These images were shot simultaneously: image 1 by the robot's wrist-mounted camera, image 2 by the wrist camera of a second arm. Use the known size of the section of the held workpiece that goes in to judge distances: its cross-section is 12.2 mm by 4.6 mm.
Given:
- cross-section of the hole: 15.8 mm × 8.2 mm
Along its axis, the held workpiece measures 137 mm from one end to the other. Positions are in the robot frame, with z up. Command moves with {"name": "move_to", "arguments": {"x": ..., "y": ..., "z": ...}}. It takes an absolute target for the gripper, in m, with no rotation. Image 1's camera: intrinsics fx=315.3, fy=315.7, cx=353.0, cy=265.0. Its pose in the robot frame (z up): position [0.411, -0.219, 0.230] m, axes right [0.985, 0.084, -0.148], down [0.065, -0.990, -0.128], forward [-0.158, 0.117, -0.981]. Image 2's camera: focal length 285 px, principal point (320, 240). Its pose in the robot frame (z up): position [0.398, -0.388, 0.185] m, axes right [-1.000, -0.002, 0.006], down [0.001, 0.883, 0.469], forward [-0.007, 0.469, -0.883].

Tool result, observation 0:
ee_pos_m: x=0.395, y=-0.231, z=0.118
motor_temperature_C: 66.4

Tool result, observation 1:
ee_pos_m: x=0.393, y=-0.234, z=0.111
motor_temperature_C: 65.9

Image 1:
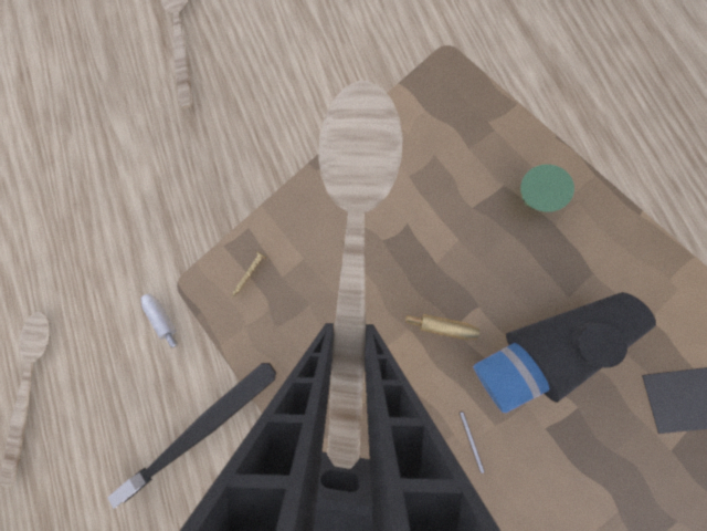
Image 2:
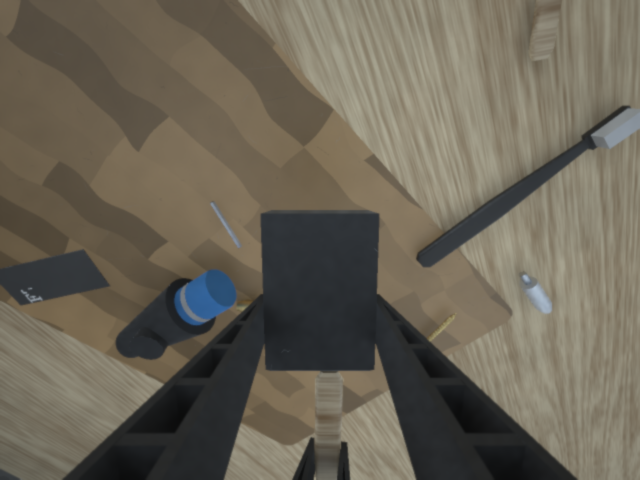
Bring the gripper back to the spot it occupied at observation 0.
{"name": "move_to", "arguments": {"x": 0.395, "y": -0.231, "z": 0.118}}
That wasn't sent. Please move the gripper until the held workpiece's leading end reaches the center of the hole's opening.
{"name": "move_to", "arguments": {"x": 0.393, "y": -0.240, "z": 0.110}}
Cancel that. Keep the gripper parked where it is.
{"name": "move_to", "arguments": {"x": 0.393, "y": -0.234, "z": 0.111}}
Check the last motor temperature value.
65.9 C
